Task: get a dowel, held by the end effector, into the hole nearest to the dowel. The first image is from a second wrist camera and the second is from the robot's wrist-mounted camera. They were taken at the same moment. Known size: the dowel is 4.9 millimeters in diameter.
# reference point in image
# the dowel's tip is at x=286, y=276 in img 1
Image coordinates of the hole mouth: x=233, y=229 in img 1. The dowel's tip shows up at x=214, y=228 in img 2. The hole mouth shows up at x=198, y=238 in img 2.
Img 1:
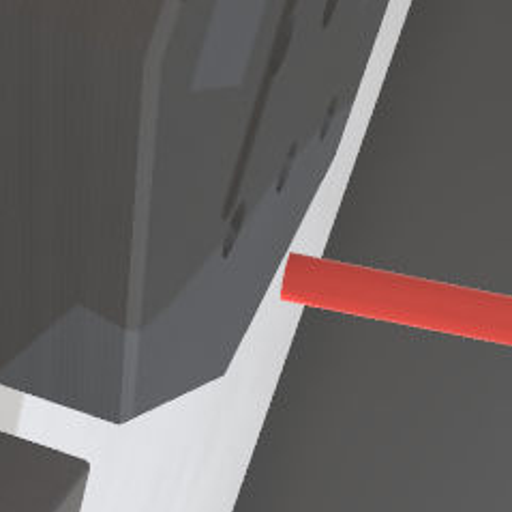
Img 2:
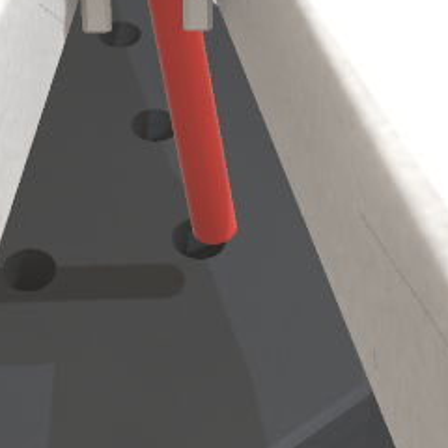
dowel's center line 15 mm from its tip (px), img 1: x=435, y=305
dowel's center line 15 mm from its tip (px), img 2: x=194, y=118
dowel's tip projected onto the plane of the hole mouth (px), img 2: x=214, y=276
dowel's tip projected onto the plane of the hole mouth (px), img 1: x=216, y=251
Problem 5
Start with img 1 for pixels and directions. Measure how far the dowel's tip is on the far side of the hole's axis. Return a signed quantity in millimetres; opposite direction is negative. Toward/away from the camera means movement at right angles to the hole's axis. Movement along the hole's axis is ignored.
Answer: -5.2
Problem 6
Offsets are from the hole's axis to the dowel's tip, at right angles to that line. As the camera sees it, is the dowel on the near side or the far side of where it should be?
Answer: the near side
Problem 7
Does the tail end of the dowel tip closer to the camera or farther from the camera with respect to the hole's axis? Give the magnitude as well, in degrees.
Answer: 1° farther
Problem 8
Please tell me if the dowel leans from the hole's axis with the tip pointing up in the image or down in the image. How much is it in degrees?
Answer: 8° down
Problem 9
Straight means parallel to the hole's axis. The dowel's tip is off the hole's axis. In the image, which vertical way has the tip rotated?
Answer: Down
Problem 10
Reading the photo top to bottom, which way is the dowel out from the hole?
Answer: Toward the bottom
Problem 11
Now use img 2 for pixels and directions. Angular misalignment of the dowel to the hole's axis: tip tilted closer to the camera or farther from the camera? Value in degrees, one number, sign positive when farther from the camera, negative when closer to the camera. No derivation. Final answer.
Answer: -3
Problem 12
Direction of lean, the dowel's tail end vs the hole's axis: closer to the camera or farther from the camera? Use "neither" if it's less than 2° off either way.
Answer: farther
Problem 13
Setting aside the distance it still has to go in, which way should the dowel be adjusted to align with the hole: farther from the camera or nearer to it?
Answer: Farther
